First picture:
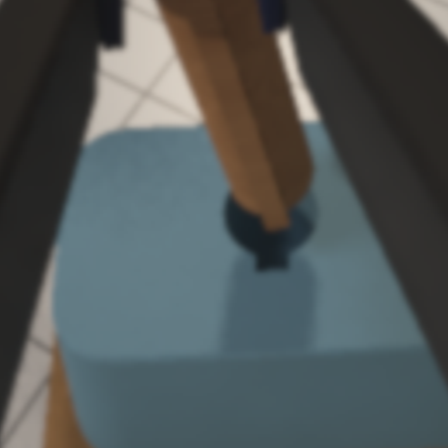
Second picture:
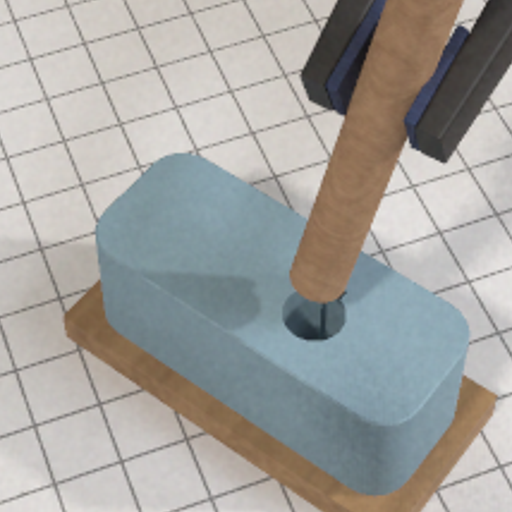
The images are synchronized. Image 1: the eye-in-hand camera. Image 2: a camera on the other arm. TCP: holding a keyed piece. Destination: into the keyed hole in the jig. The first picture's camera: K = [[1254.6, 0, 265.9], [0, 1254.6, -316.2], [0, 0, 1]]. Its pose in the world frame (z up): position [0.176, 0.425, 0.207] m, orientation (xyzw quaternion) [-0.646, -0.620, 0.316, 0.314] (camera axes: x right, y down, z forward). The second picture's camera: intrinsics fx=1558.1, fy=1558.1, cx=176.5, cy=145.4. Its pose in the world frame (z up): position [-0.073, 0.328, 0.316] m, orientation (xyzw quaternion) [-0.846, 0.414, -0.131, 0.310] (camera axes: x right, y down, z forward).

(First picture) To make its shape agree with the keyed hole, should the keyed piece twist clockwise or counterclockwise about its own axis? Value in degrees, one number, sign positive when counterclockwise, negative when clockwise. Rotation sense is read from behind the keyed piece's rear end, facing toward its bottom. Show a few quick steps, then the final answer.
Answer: Across its bottom, its midline runs from [229, 180] to [314, 164]
Matched to the keyed hole, that would run from [228, 177] to [314, 167]
So it's rolled about 5° counterclockwise
Final answer: -5
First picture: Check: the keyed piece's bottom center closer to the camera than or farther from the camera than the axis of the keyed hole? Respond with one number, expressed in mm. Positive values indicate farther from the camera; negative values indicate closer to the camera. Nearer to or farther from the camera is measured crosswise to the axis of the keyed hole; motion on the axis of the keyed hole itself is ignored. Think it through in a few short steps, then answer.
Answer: The first picture: bottom at [271, 172], keyed hole at [270, 211]
The second picture: bottom at [317, 279], keyed hole at [314, 313]
Let g be the gap along the axis, d the offset away from the first picture's camera, and s the offset to the right in the first picture
s ≈ 0.3 mm
In the first picture it looks 4.9 mm out along the axis: 0.5 g + 0.87 d = 4.9
In the second picture it looks 7.1 mm out along the axis: 0.55 g - 0.7 d + 0.45 s = 7.1
Solving: g = 11.5 mm, d = -1.0 mm
Final answer: -1.0
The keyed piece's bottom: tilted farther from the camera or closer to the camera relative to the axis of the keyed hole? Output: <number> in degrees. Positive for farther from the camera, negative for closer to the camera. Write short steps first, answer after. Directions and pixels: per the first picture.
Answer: If it were straight, the keyed piece would be seen about 32° from end-on
It's seen about 26° from end-on
Its rear end leans 32 - 26 = 6° closer to the camera, so its bottom points farther from the camera
Final answer: 6
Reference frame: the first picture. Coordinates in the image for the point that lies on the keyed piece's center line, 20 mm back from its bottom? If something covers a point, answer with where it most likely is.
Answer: [247, 101]
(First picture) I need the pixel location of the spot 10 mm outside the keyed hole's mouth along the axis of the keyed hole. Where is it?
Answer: [269, 171]
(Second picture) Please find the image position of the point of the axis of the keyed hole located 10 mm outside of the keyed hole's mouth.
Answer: [315, 287]
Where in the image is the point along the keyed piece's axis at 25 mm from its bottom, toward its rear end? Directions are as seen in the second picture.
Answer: [345, 205]
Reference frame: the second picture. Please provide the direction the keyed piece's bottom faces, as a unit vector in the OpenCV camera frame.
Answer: [-0.15, 0.63, 0.76]
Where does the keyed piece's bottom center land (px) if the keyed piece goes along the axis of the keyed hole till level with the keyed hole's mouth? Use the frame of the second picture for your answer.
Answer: [315, 310]
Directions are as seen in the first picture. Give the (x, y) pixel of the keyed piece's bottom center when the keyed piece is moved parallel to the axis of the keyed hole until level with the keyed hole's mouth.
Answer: [272, 218]
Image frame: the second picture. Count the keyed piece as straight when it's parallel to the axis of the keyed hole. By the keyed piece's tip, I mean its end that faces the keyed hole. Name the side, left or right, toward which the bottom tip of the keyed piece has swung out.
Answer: left
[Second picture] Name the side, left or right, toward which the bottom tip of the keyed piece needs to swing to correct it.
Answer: right
